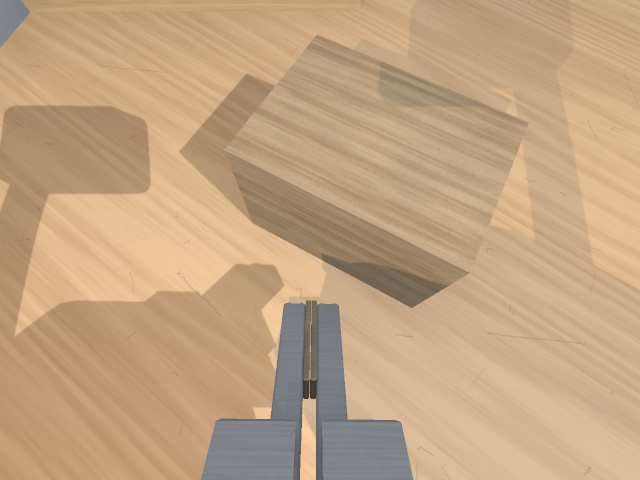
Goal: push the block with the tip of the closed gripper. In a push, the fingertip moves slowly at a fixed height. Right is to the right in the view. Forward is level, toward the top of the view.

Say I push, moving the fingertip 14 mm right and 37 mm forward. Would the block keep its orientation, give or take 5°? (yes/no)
yes

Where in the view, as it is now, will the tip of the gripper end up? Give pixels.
(349, 213)

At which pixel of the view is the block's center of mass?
(367, 181)

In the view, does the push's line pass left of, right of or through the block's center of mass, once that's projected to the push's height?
Through it
